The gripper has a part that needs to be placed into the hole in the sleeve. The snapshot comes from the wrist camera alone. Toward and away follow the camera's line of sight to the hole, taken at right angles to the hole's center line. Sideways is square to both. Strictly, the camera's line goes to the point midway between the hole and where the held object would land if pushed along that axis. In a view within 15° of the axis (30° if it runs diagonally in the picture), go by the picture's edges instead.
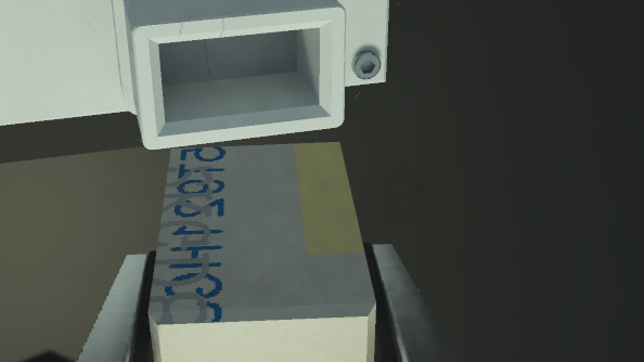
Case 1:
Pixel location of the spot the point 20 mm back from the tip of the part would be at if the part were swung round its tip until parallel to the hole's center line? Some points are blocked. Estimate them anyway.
[289, 246]
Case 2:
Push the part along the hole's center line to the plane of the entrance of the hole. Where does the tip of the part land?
[213, 75]
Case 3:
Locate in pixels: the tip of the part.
[256, 171]
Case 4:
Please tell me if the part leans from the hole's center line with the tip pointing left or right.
right
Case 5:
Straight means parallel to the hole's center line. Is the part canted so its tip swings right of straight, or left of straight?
Right
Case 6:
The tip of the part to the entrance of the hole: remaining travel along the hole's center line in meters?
0.037 m
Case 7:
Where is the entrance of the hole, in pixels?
[243, 79]
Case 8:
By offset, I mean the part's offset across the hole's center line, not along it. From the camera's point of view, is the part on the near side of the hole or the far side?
The near side.
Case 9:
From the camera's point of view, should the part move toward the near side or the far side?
Toward the far side.
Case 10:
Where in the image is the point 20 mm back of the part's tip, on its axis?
[259, 250]
